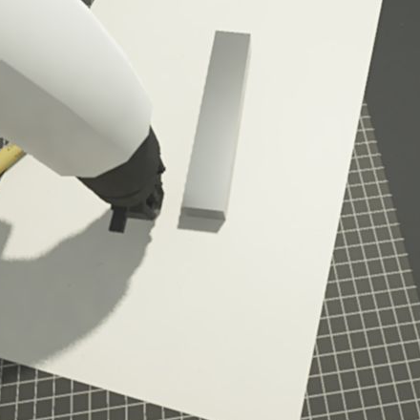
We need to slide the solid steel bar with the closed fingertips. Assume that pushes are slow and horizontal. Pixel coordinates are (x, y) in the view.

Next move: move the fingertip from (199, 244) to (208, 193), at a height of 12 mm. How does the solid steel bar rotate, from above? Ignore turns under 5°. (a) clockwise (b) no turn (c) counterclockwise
b

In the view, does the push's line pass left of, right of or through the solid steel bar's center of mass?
Through it

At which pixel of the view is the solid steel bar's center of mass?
(220, 120)
